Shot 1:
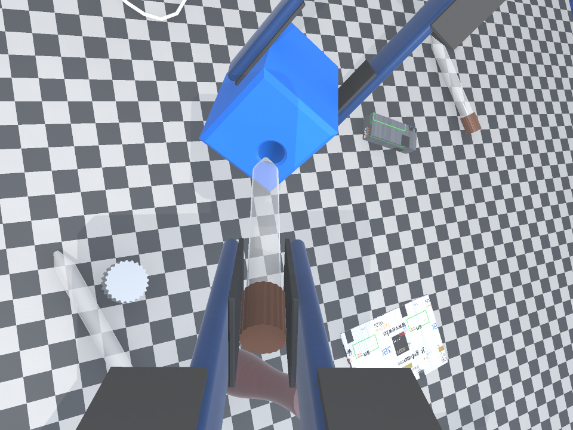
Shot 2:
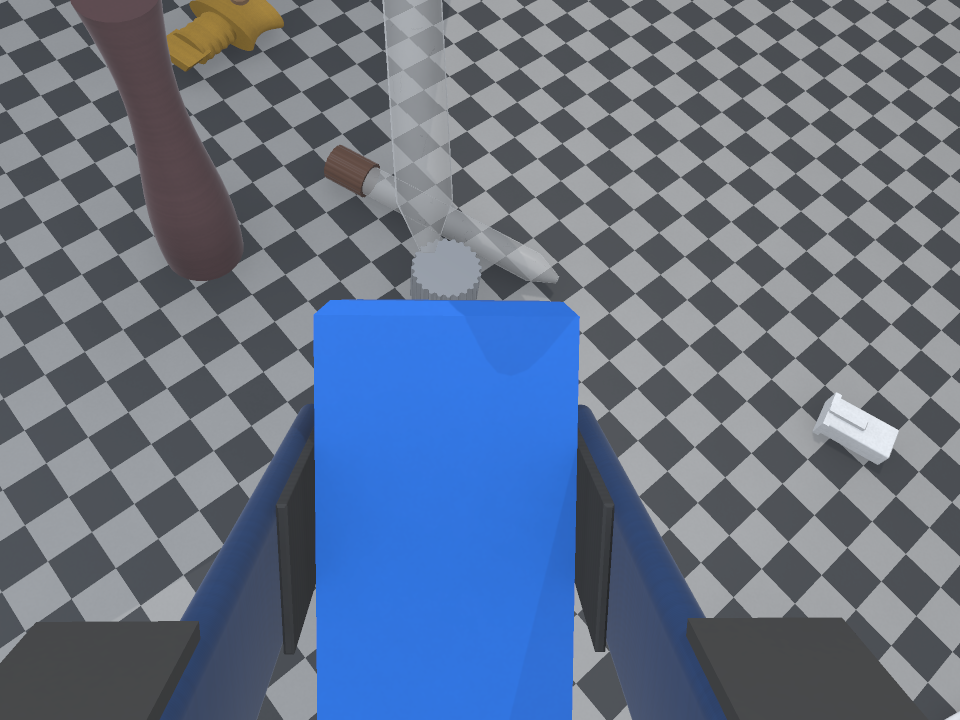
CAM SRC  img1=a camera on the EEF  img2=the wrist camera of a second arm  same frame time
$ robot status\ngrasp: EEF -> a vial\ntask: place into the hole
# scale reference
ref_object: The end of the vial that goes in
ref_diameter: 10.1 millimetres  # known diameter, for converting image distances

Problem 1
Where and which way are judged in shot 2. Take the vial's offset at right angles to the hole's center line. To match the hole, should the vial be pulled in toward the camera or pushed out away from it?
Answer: Pushed out
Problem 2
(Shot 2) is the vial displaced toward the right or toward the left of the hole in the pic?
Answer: toward the right
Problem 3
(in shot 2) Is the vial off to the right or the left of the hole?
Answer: It's off to the right.
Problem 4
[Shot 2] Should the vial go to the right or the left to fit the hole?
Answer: It should go to the left.
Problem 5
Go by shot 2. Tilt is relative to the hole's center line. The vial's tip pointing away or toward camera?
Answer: away
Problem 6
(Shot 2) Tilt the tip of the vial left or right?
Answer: Left
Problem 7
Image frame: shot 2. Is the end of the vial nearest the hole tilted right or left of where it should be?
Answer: right
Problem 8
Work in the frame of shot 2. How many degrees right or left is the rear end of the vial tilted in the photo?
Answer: 4° left.
